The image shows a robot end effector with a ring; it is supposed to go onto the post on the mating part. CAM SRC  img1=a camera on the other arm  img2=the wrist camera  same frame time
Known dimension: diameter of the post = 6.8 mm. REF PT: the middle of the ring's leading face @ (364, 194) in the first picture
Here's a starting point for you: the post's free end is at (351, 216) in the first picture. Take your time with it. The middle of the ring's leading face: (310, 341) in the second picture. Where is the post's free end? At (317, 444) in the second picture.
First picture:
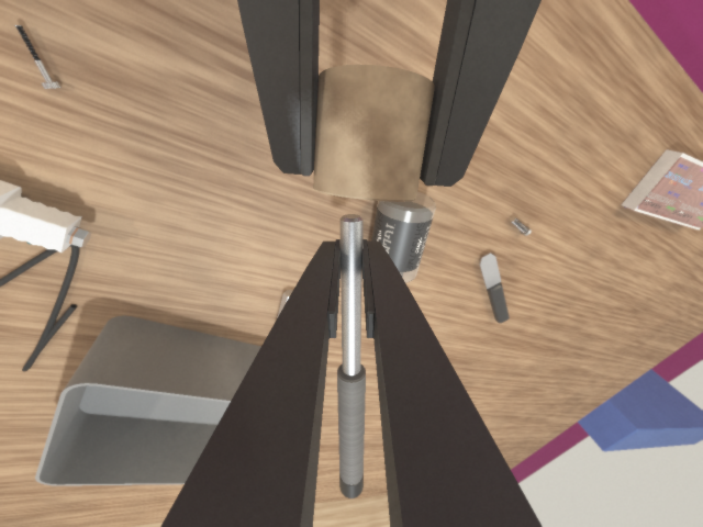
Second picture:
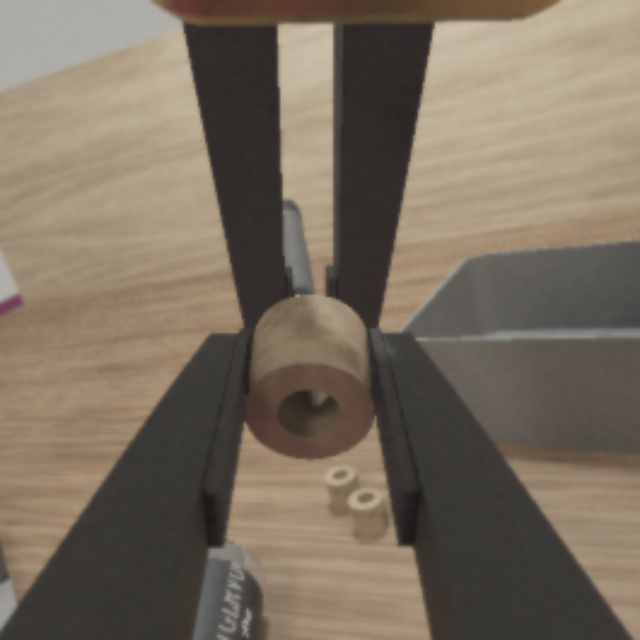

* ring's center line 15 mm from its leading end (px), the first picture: (374, 95)
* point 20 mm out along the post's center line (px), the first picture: (351, 141)
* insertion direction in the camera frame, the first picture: [0.00, 0.92, 0.40]
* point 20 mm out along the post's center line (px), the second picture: (327, 521)
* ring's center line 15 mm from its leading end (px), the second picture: (309, 406)
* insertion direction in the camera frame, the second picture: [-0.07, -0.55, 0.83]
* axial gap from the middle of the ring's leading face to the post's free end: 11.5 mm
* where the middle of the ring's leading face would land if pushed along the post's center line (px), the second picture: (305, 306)
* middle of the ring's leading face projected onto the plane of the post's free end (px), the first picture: (363, 256)

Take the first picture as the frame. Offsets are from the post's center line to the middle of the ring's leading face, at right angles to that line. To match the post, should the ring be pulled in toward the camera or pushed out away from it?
Pushed out

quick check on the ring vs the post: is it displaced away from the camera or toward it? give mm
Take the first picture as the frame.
toward the camera, 31.2 mm

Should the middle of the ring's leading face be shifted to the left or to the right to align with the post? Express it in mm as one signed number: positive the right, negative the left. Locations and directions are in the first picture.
-2.8

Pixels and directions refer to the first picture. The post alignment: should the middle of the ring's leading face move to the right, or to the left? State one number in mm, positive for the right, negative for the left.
-2.8

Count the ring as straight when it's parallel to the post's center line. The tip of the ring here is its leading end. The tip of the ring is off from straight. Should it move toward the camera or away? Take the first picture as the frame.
away

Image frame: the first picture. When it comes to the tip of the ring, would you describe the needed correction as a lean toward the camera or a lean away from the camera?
Away

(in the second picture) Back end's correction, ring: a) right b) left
a

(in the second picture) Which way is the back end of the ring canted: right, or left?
It's canted left.
